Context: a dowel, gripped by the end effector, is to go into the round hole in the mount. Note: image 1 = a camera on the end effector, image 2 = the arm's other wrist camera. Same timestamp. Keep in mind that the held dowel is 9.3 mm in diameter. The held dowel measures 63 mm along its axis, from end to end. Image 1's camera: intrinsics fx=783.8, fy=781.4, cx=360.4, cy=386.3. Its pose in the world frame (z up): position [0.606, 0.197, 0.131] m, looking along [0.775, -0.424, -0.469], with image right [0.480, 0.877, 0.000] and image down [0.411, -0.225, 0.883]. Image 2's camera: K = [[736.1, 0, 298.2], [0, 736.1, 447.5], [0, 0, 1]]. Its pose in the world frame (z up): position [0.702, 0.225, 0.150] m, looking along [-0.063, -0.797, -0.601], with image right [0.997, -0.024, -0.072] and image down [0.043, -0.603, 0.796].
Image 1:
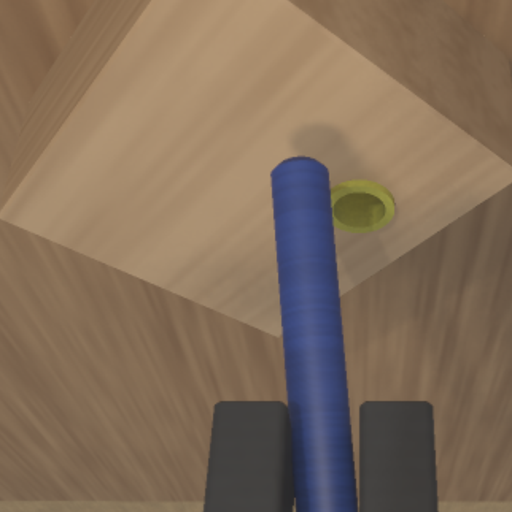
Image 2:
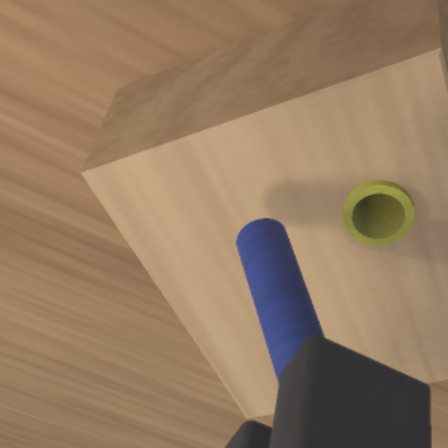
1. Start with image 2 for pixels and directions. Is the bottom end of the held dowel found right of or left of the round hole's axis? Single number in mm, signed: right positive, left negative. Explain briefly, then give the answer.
Tip at (260, 234), round hole at (378, 216)
Gap along the axis ≈ 7.0 mm
Pushed straight in, it lands at (264, 211)
Its miss has a component of 114.5 px left
Scale that way ≈ 5.39 px/mm
Offset = 114.5 / 5.39 = 21.2 mm
Final answer: -21.2
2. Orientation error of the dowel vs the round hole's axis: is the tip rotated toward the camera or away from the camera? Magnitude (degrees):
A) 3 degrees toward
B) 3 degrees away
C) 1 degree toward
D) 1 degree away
A
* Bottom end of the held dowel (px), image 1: (299, 166)
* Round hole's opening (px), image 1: (359, 210)
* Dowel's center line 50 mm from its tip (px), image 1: (324, 475)
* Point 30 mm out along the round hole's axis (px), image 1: (359, 348)
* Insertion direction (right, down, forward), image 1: [0.00, -0.88, 0.47]
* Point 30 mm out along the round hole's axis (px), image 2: (377, 330)
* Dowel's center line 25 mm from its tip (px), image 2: (293, 335)
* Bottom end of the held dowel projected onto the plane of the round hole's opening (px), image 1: (300, 134)
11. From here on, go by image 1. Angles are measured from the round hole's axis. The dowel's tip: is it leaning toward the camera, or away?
toward
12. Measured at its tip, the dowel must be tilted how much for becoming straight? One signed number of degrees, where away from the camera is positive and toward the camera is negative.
+18°
